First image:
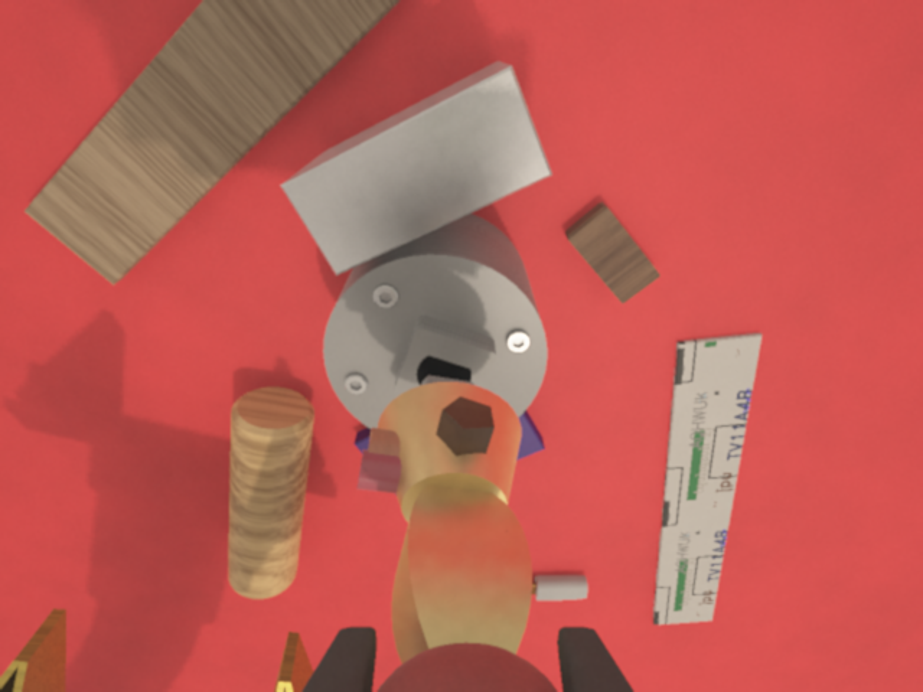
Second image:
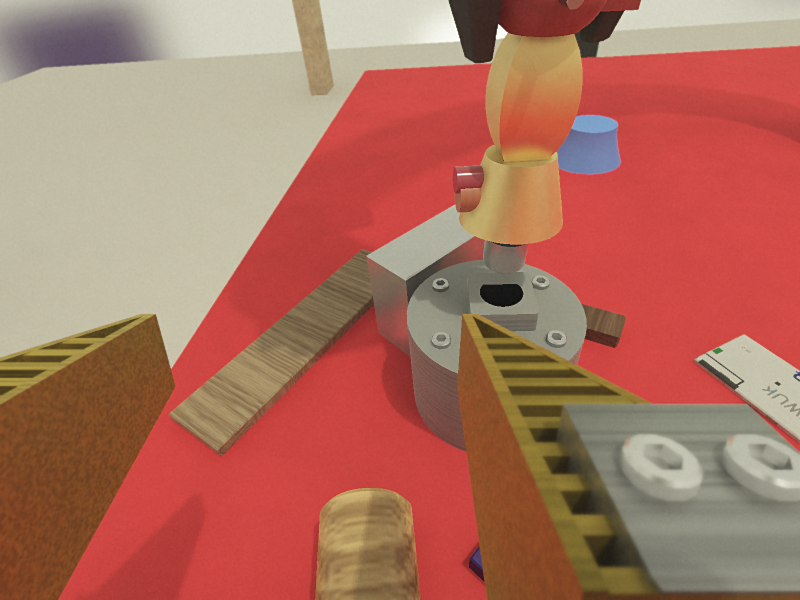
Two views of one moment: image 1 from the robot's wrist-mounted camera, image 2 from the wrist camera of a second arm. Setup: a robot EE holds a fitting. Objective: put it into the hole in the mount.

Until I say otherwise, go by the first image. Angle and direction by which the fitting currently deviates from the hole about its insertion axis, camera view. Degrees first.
8° counterclockwise
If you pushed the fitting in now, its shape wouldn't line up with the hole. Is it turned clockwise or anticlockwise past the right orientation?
It's turned anticlockwise past it.
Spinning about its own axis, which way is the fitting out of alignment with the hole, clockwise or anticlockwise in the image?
It's out anticlockwise.
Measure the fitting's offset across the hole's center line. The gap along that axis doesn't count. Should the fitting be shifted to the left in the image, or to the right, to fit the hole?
It should be shifted to the left.
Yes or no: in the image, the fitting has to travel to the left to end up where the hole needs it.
Yes
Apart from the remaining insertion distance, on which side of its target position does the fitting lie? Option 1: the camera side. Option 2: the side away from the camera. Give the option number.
1
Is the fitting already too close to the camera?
Yes
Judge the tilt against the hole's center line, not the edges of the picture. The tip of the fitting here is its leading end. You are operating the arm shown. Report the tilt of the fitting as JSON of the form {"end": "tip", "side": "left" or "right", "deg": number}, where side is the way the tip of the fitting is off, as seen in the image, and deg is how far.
{"end": "tip", "side": "left", "deg": 3}
